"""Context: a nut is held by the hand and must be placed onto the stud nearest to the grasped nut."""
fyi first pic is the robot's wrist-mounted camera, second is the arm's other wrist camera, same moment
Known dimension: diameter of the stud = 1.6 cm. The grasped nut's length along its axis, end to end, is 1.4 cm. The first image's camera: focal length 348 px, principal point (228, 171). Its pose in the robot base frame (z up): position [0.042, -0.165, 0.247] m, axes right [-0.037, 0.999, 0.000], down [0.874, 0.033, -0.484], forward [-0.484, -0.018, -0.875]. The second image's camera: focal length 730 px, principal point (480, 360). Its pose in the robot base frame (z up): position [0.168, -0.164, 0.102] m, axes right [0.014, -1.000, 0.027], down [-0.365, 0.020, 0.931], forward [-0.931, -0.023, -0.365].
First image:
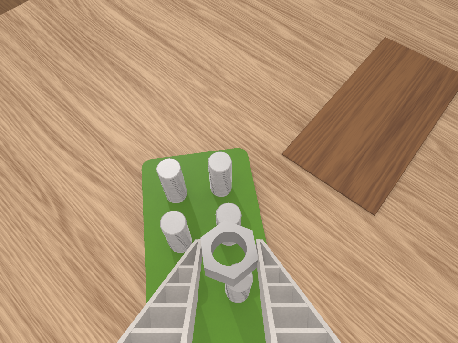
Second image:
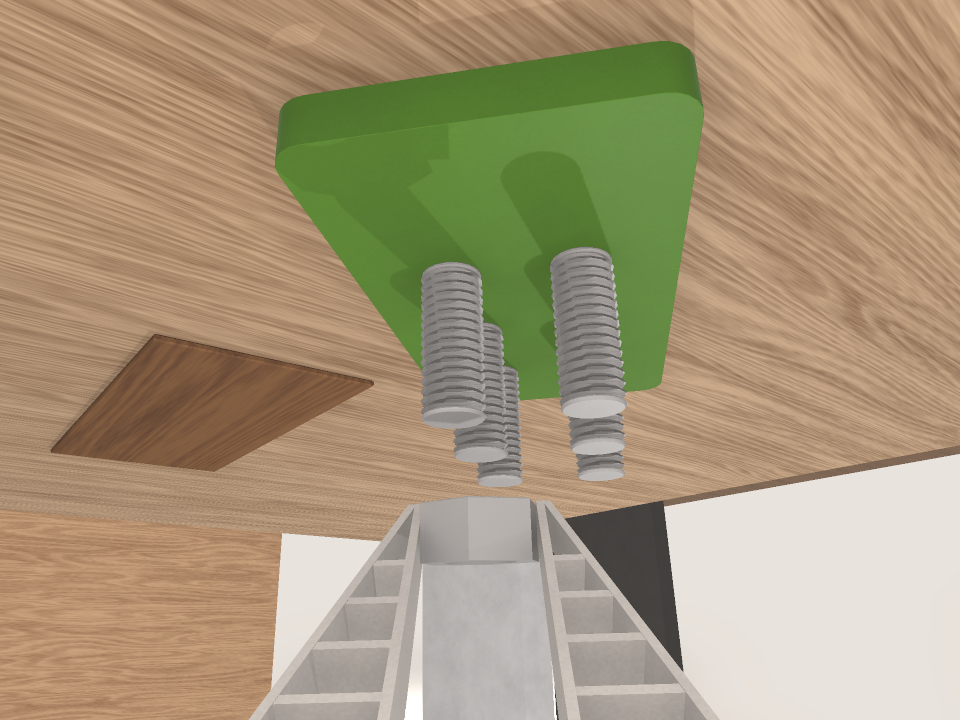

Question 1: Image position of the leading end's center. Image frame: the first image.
(228, 257)

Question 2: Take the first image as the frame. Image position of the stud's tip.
(238, 277)

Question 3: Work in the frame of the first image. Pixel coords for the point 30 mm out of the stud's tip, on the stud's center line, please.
(240, 263)

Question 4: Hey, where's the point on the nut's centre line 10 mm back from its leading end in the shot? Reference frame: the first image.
(228, 250)

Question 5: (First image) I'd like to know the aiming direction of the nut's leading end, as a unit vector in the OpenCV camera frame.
[0.00, 0.54, 0.84]

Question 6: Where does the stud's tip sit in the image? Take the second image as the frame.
(453, 420)

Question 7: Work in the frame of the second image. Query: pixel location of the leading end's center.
(479, 503)

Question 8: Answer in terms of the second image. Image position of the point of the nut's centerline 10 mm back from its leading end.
(480, 546)

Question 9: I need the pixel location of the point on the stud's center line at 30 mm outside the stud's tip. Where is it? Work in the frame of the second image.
(455, 548)

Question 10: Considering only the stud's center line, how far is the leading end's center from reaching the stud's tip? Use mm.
19.1 mm

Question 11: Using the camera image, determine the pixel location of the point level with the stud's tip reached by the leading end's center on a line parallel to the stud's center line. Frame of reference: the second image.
(477, 426)

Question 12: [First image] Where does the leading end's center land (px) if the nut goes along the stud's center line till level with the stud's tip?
(228, 266)

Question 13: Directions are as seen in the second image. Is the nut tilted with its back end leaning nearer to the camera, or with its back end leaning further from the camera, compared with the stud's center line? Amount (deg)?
4° further

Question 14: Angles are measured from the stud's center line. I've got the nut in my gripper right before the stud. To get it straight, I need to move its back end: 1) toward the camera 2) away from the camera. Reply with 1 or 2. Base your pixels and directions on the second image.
1

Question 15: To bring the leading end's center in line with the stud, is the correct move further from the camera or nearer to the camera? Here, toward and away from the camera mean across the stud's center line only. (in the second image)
Nearer

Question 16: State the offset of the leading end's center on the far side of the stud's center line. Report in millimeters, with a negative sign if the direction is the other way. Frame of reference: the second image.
5.3

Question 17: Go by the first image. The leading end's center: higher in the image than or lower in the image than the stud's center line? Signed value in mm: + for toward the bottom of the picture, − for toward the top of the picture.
-5.5

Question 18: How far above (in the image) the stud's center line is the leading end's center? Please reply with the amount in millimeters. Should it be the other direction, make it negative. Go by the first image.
5.5

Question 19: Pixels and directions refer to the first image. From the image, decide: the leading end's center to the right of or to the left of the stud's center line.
Left
